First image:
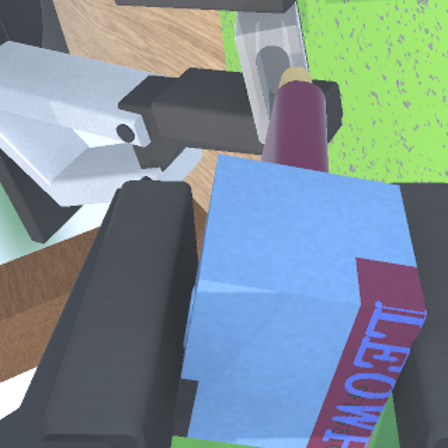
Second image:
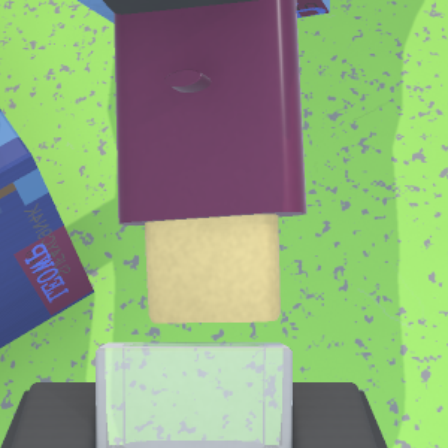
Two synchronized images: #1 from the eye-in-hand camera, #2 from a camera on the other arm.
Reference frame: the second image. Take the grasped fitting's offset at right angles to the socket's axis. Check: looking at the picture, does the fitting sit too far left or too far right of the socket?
Too far right
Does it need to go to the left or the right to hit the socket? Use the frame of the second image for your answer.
left
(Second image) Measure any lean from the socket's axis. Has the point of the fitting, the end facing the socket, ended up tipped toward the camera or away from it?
Away from it
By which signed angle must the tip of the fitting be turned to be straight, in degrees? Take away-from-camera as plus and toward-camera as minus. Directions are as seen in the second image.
-2°
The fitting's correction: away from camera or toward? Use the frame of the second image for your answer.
Toward the camera.
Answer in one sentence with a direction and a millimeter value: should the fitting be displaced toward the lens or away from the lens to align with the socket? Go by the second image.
It should be displaced 1.4 mm toward the lens.
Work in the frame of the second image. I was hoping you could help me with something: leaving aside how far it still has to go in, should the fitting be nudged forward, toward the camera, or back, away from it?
forward
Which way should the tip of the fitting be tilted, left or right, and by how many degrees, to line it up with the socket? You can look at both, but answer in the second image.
Left, 2 degrees
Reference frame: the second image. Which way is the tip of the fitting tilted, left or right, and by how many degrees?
Right, 2 degrees
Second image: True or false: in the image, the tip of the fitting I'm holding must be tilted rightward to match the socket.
False
